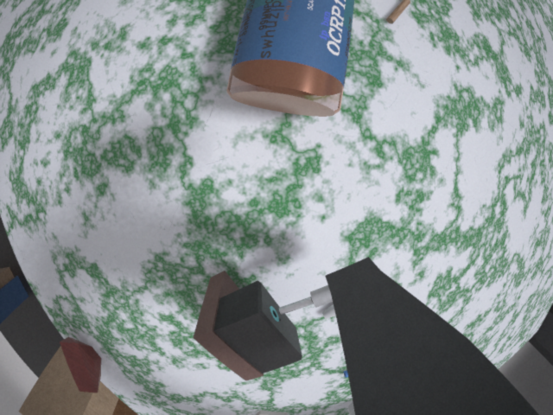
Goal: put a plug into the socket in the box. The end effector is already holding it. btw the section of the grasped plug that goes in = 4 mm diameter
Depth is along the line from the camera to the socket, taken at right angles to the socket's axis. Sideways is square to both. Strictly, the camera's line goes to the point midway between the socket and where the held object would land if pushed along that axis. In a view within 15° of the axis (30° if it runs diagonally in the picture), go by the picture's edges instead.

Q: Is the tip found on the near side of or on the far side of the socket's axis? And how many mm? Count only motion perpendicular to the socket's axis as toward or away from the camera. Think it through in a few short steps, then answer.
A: Tip at (279, 311), socket at (274, 313)
Gap along the axis ≈ 2.8 mm
Pushed straight in, it lands at (274, 313)
Its miss has a component of 0.1 px to the far side
Scale that way ≈ 0.57 px/mm
Offset = 0.1 / 0.57 = 0.2 mm
=> far side, 0.2 mm
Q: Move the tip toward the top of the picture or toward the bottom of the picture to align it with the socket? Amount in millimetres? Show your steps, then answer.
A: Tip at (279, 311), socket at (274, 313)
Gap along the axis ≈ 2.8 mm
Pushed straight in, it lands at (274, 313)
Its miss has a component of 0.2 px toward the top of the picture
Scale that way ≈ 1.93 px/mm
Offset = 0.2 / 1.93 = 0.1 mm
=> down, 0.1 mm
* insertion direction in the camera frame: [-0.87, 0.49, 0.08]
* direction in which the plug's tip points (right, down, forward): [-0.91, 0.39, 0.11]
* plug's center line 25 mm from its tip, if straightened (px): (324, 289)
